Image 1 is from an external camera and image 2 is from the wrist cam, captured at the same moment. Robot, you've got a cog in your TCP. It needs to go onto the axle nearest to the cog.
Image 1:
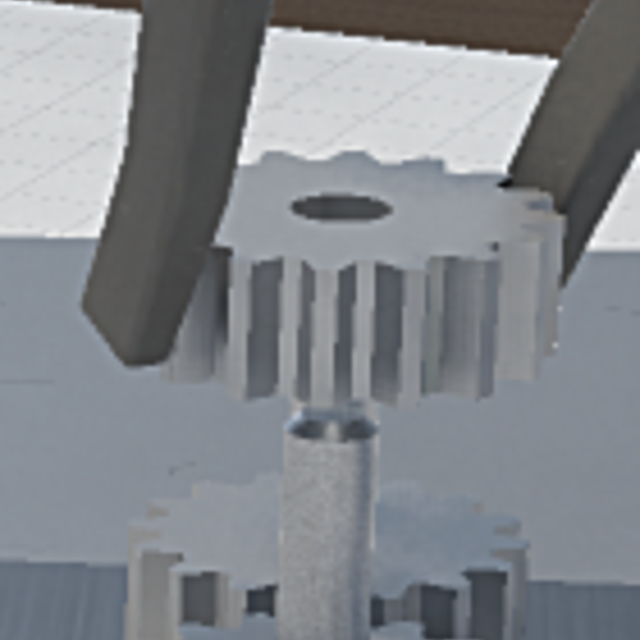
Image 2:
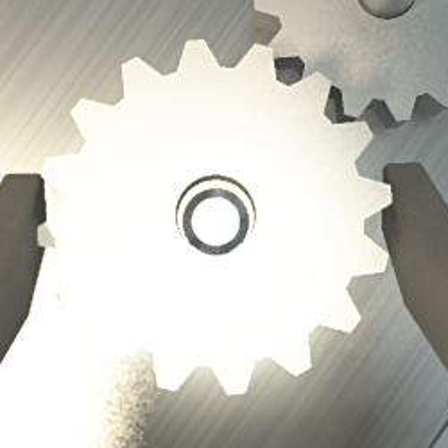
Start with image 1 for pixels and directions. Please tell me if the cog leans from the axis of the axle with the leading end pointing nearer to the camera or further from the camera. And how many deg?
0°
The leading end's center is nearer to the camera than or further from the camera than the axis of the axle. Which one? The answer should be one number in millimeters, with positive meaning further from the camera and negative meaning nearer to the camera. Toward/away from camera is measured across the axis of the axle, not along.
0
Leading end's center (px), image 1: (334, 343)
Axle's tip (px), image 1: (332, 413)
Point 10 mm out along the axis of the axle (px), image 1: (336, 319)
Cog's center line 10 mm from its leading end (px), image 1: (339, 248)
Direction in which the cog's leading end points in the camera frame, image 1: [0.03, 0.93, 0.36]
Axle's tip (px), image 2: (215, 221)
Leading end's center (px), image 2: (215, 218)
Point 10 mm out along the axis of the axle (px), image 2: (215, 219)
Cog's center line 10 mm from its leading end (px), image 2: (215, 216)
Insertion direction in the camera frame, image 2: [-0.04, 0.09, 0.99]
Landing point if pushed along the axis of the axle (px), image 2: (215, 220)
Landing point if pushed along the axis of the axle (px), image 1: (331, 413)
